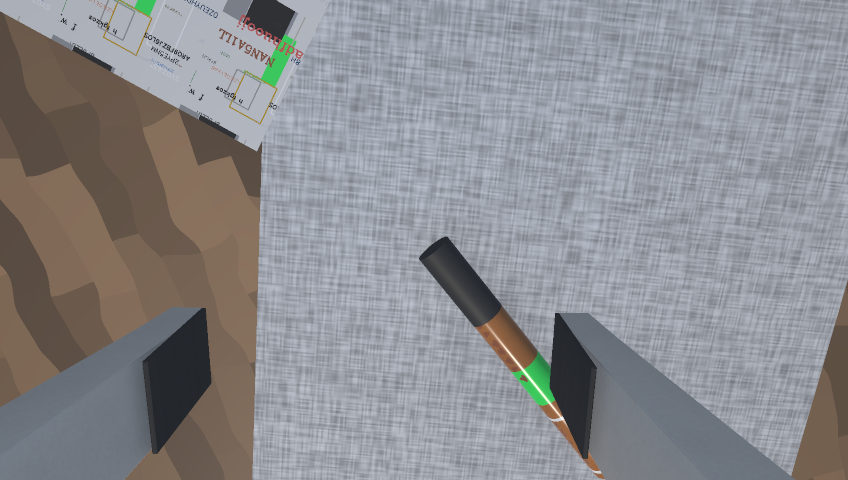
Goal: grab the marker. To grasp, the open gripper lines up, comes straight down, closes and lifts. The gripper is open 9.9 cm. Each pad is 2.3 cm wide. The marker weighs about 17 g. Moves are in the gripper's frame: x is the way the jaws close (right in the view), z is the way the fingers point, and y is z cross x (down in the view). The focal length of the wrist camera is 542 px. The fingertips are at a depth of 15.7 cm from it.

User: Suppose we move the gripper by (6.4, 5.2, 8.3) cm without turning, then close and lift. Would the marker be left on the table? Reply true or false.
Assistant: true

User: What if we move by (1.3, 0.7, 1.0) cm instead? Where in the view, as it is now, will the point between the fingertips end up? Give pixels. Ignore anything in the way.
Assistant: (424, 356)

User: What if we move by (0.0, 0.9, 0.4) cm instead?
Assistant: (382, 371)

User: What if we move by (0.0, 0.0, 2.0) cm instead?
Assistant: (385, 321)
